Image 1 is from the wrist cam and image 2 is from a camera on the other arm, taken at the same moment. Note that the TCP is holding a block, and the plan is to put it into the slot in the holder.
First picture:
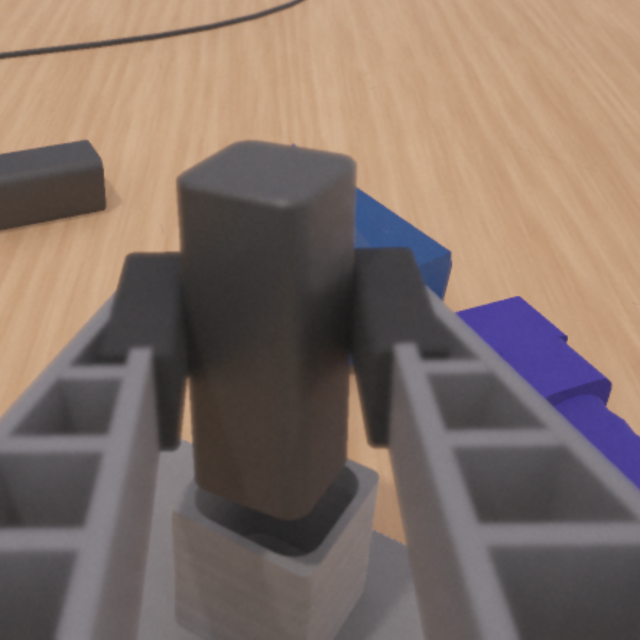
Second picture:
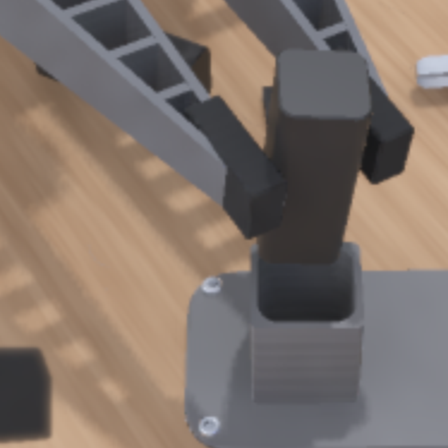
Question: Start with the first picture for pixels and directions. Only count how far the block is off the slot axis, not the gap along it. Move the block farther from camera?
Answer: Yes
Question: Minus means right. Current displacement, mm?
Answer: 0.9 mm
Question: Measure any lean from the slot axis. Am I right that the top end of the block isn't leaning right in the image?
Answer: Yes
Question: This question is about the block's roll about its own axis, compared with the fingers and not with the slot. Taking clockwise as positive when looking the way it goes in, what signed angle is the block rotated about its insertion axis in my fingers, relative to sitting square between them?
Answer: 29.5°
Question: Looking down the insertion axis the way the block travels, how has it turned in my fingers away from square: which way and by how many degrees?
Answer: Clockwise, 29.5 degrees
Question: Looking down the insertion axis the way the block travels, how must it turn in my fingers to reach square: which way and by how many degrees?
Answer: Counterclockwise, 29.5 degrees
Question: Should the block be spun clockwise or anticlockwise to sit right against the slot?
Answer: clockwise
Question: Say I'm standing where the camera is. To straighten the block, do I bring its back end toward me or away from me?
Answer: Toward
